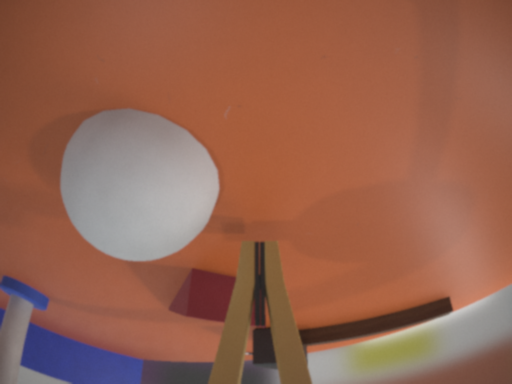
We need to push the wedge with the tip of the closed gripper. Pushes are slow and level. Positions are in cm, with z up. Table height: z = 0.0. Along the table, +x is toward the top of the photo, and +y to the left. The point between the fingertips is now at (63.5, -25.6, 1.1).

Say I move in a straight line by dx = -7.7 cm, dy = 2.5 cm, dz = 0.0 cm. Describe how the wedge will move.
It slides along with almost no turn.

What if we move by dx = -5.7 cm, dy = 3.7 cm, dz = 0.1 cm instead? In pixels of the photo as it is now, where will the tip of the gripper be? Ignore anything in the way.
(203, 289)
